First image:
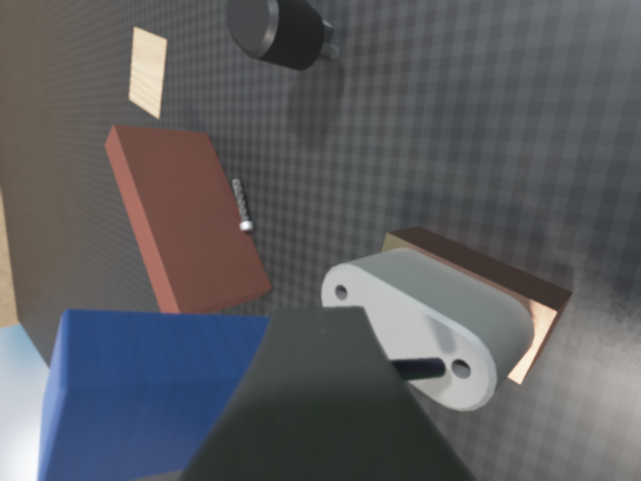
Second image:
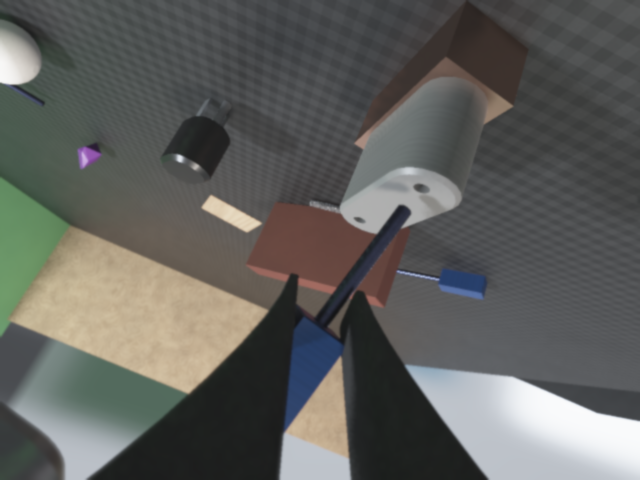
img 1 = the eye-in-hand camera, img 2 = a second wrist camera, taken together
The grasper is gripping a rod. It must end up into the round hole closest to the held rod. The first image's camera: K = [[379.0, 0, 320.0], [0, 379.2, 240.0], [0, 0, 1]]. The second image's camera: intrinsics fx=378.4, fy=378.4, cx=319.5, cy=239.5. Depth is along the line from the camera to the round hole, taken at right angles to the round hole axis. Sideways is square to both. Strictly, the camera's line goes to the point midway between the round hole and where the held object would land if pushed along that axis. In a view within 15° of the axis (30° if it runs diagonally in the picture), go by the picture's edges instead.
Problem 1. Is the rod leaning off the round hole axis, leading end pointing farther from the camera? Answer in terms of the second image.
no
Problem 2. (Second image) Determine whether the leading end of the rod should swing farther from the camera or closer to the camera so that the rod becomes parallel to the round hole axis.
farther
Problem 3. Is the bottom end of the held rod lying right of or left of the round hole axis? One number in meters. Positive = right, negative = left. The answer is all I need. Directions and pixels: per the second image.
-0.002
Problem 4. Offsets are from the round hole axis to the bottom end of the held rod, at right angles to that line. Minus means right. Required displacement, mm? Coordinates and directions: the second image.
-2 mm
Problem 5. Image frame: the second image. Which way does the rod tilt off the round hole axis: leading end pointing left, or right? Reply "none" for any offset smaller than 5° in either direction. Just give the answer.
right
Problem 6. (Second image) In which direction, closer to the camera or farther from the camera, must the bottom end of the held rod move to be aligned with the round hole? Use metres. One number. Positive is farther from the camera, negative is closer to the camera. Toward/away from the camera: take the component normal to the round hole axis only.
-0.002
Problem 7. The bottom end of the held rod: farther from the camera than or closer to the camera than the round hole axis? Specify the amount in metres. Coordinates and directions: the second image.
farther, 0.002 m
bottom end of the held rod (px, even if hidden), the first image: (439, 367)
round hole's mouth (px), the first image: (460, 368)
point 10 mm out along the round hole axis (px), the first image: (441, 386)
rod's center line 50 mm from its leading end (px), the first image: (232, 382)
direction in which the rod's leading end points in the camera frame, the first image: [0.79, 0.15, 0.59]
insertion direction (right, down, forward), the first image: [0.67, -0.13, 0.73]
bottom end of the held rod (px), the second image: (406, 208)
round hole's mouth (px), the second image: (421, 188)
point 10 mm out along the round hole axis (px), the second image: (411, 219)
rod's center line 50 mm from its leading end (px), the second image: (296, 356)
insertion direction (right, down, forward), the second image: [0.37, -0.87, 0.32]
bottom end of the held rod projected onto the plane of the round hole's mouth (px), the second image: (412, 190)
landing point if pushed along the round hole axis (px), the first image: (450, 358)
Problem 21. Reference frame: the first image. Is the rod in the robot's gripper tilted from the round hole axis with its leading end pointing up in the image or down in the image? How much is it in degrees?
down, 19°
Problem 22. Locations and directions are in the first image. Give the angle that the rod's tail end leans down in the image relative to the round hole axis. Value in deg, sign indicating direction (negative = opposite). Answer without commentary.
-19
